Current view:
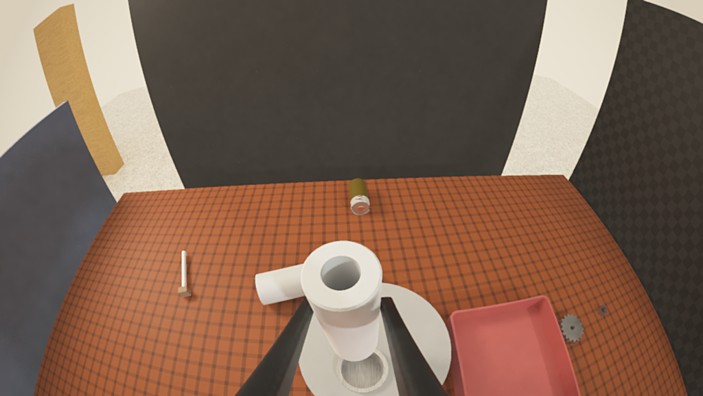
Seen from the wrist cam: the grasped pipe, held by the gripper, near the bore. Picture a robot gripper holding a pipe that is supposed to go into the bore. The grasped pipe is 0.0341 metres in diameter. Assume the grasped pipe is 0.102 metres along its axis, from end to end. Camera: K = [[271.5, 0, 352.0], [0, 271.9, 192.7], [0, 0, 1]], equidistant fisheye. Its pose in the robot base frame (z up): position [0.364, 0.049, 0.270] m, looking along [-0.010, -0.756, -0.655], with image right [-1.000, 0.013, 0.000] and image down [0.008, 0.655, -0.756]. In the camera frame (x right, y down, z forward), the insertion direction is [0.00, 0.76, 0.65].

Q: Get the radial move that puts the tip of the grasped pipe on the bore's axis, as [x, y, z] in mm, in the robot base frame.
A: [-6.6, 15.4, 0.0]
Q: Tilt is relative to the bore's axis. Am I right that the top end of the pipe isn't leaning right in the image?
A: Yes
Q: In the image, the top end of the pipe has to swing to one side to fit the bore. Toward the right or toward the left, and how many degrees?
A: Toward the right, 3°
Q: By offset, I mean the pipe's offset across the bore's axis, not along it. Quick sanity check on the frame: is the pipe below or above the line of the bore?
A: Above
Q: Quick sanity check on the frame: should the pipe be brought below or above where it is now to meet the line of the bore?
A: Below
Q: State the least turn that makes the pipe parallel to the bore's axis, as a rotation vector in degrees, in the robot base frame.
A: [3, -4, 0]
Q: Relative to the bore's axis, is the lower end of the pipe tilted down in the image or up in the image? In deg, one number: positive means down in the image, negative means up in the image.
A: -3
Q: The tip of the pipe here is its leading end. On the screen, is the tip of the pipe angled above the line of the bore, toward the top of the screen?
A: Yes
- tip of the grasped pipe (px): (354, 339)
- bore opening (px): (362, 368)
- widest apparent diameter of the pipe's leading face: 47 px
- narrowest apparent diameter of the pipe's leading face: 43 px
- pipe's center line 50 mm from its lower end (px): (349, 316)
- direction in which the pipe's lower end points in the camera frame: [0.06, 0.72, 0.69]
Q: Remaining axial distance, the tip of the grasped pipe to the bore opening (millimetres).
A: Can't tell exactly when looking along the axis: probably 31 to 55 mm. A side view would help.
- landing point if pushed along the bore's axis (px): (354, 351)
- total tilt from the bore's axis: 4°
